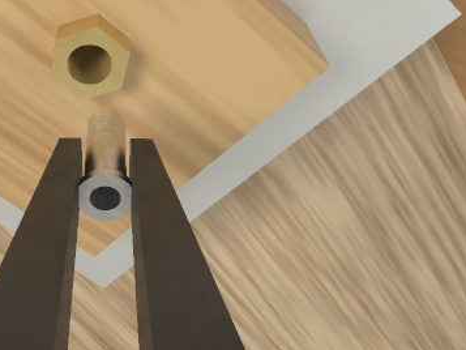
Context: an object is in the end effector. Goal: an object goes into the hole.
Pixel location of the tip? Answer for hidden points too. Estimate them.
(106, 124)

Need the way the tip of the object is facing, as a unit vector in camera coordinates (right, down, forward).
[0.04, -0.55, 0.83]

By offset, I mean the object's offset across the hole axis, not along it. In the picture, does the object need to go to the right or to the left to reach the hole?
It needs to go to the left.

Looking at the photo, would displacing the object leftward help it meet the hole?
Yes

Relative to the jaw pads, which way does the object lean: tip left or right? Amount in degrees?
0°

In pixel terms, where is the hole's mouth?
(89, 64)

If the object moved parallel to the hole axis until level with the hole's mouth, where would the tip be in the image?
(106, 89)

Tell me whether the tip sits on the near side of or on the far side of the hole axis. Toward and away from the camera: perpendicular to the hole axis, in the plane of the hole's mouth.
far side

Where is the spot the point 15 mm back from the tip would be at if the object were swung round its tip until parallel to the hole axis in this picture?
(105, 166)

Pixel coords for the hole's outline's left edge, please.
(67, 64)

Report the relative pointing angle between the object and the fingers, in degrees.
15°

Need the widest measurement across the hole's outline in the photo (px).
45 px

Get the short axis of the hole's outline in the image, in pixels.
39 px

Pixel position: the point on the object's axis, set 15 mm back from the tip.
(105, 165)

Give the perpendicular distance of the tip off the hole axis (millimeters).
7.8 mm
